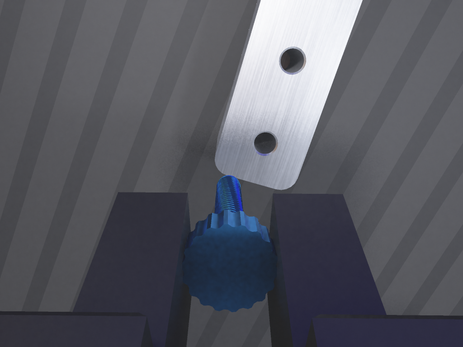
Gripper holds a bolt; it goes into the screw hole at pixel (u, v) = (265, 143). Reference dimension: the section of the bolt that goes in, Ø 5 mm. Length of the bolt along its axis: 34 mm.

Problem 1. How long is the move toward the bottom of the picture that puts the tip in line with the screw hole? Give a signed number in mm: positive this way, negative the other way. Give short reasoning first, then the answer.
Tip at [228, 186], screw hole at [265, 143]
Gap along the axis ≈ 13.9 mm
Pushed straight in, it lands at [228, 167]
Its miss has a component of 24.0 px toward the bottom of the picture
Scale that way ≈ 4.04 px/mm
Offset = 24.0 / 4.04 = 5.9 mm
So: -5.9
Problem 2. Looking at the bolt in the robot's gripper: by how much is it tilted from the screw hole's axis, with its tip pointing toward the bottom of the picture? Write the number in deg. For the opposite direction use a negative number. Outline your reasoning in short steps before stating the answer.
Tip at [228, 186]
30 mm back along its center line: [229, 254]
If it were straight, that would be at [228, 259]
The difference has a component of 4.6 px toward the top of the picture
At about 6.77 px/mm, that's 4.6 / 6.77 = 0.7 mm
Its tail end leans asin(0.7 / 30) = 1° that way, so its tip points toward the bottom of the picture
So: 1
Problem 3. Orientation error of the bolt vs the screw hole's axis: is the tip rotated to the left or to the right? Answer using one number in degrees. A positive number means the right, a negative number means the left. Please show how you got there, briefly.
Tip at [228, 186]
30 mm back along its center line: [229, 254]
If it were straight, that would be at [228, 259]
The difference has a component of 0.8 px to the right
At about 7.58 px/mm, that's 0.8 / 7.58 = 0.1 mm
Its tail end leans asin(0.1 / 30) = 0° that way
So: 0
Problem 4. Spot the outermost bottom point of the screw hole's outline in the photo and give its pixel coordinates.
[264, 154]
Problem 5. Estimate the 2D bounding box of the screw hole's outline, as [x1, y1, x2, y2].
[254, 132, 276, 154]
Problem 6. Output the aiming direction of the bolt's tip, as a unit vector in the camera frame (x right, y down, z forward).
[-0.01, -0.26, 0.96]
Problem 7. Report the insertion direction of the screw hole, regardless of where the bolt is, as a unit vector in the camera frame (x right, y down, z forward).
[0.00, -0.29, 0.96]
